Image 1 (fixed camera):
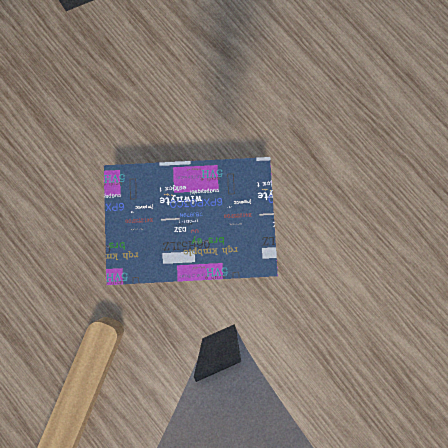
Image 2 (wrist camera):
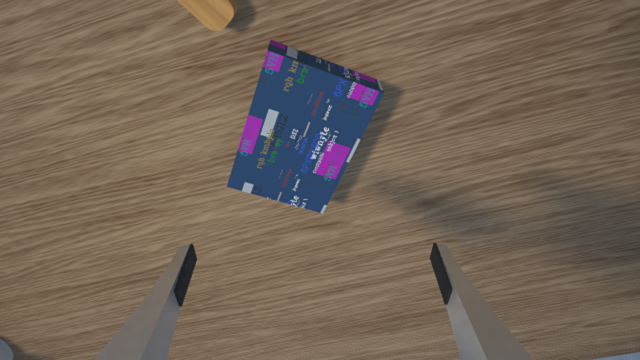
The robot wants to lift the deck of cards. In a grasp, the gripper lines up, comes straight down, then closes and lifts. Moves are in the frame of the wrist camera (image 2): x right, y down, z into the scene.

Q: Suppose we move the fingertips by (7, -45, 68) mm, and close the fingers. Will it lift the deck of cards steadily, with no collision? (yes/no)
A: no

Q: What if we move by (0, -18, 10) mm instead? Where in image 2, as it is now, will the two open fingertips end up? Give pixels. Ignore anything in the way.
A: (202, 207) and (425, 207)

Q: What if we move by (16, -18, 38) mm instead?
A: (250, 203) and (441, 202)

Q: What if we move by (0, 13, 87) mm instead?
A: (238, 247) and (392, 246)

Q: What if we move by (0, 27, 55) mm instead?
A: (226, 280) and (403, 279)
